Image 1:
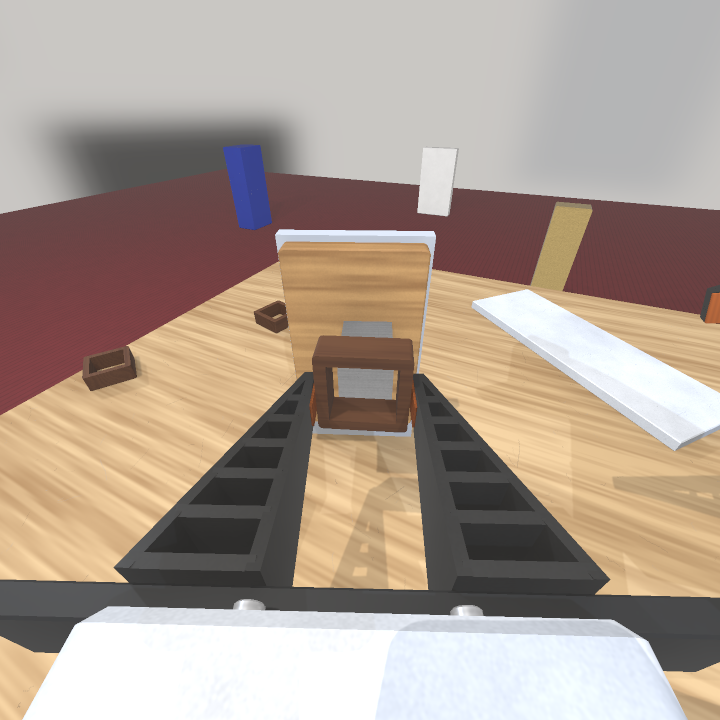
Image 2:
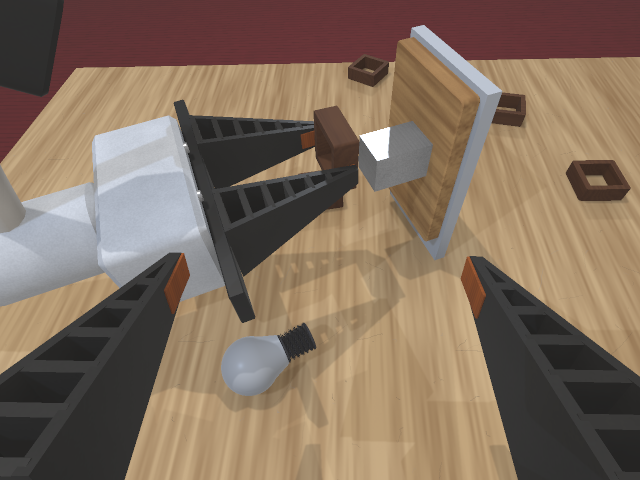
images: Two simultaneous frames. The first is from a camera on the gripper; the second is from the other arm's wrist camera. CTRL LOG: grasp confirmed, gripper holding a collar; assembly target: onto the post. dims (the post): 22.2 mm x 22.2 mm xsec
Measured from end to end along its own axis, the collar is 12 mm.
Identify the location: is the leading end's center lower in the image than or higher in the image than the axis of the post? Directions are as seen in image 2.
higher
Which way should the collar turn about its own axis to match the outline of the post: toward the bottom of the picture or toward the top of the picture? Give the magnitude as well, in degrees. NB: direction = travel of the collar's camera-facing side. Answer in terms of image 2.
0.0°
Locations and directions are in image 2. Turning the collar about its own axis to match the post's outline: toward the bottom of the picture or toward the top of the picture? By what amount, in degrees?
0.0°
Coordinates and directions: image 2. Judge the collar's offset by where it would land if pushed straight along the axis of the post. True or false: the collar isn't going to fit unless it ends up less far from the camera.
False
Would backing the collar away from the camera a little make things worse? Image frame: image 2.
No
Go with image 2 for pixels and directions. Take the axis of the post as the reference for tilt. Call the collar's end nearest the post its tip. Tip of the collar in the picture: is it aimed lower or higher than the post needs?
lower
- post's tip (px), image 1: x=365, y=384
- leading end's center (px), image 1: x=365, y=373
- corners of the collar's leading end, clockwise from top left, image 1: x=318, y=334, x=412, y=338, x=405, y=408, x=324, y=404
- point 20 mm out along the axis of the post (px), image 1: x=363, y=421
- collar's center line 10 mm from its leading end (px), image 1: x=363, y=392
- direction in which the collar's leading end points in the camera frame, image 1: [0.08, -0.58, 0.81]
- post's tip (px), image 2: x=367, y=164
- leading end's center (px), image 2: x=346, y=147
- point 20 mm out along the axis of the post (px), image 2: x=332, y=174
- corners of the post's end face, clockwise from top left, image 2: x=359, y=135, x=377, y=161, x=374, y=191, x=358, y=166
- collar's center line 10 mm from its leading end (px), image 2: x=328, y=151
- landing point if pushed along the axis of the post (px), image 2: x=368, y=141
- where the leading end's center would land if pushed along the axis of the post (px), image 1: x=366, y=353
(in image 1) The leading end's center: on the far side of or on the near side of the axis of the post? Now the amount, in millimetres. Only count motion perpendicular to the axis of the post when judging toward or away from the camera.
16 mm to the near side
